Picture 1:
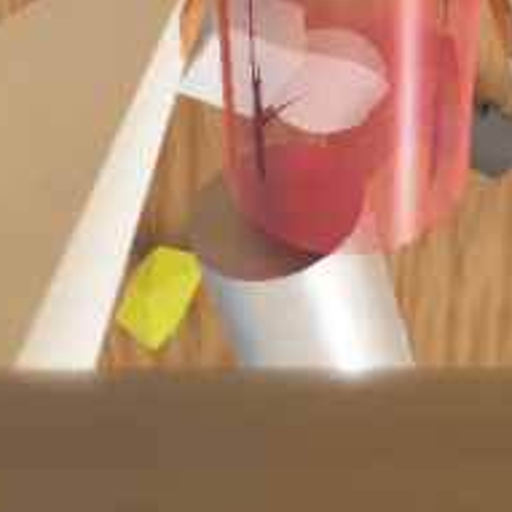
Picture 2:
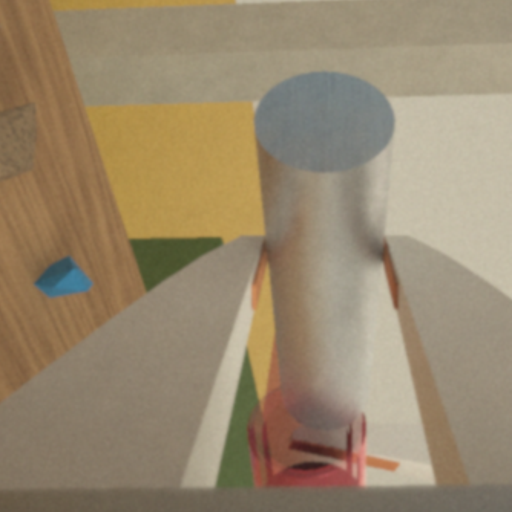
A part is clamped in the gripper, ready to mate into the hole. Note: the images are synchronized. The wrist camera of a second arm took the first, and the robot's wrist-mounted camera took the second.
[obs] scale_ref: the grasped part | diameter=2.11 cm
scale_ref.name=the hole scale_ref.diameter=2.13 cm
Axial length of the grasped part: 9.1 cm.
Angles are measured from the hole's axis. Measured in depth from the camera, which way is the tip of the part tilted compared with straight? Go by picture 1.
Away from the camera
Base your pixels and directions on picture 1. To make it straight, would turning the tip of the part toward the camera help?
Yes
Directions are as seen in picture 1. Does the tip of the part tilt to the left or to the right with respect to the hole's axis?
left
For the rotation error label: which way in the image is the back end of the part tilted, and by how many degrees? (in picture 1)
Right, 12°
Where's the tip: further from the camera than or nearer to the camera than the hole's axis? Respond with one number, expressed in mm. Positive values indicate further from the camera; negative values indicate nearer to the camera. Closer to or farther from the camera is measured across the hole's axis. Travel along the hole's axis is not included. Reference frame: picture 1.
-4.1
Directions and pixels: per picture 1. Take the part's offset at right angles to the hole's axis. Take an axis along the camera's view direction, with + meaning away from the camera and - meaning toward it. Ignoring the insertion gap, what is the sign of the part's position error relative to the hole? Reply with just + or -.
-
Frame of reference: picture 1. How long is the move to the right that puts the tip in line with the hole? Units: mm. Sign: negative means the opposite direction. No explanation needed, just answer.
8.5
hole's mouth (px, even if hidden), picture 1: (347, 164)
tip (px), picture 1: (275, 209)
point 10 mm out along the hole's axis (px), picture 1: (347, 221)
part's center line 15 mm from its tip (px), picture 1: (303, 292)
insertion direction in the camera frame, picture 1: [0.02, -0.79, -0.61]
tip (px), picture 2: (325, 389)
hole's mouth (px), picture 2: (306, 425)
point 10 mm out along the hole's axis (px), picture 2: (305, 399)
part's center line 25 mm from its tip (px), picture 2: (325, 337)
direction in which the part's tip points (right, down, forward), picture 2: [-0.02, 0.59, 0.80]
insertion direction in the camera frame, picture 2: [0.01, 0.75, 0.67]
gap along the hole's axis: 2.8 mm
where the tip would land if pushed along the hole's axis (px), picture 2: (325, 396)
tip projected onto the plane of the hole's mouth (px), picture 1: (274, 192)
